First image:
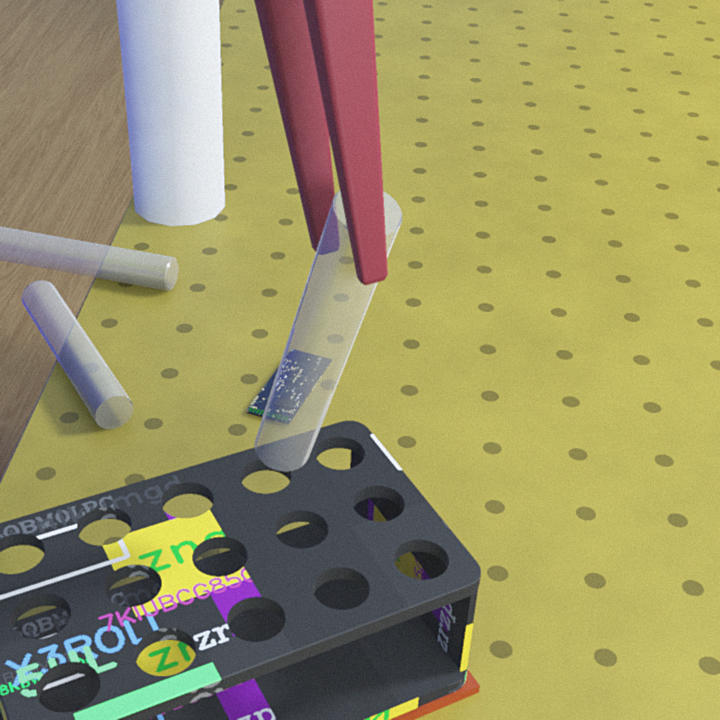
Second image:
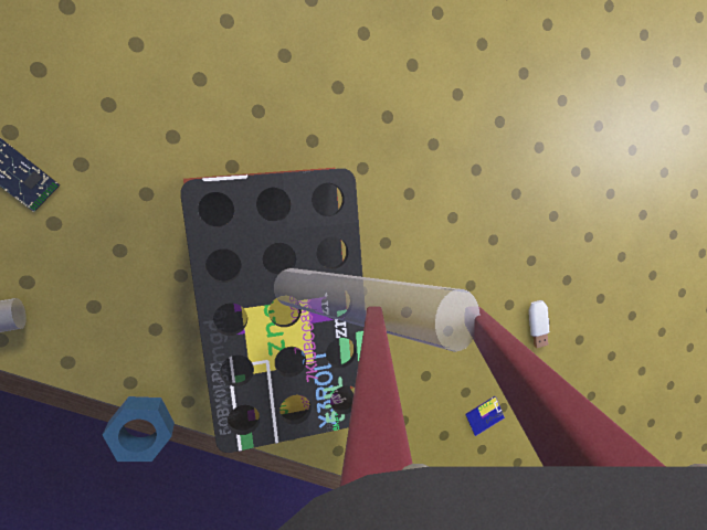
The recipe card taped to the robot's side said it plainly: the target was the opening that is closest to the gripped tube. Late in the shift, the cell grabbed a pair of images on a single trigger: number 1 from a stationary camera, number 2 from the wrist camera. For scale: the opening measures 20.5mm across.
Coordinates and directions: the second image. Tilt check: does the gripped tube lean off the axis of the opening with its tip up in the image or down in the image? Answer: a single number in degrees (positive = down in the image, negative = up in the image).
+5

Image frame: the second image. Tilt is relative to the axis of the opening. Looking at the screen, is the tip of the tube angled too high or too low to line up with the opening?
Too low

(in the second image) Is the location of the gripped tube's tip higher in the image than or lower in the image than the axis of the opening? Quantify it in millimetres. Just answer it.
lower, 8 mm

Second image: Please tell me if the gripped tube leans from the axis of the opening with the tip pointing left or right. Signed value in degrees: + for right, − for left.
-18

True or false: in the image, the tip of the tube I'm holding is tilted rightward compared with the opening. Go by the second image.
False
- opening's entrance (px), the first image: x=301, y=529
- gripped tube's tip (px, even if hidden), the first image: x=281, y=449
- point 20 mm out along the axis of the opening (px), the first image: x=302, y=489
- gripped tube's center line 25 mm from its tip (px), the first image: x=296, y=408
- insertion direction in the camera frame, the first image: [-0.04, 0.81, 0.59]
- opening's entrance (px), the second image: x=279, y=259
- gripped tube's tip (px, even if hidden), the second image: x=290, y=287
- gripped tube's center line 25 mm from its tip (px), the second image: x=313, y=291
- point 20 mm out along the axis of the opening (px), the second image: x=283, y=264
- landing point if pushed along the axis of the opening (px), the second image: x=280, y=272
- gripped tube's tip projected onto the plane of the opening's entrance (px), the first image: x=281, y=535
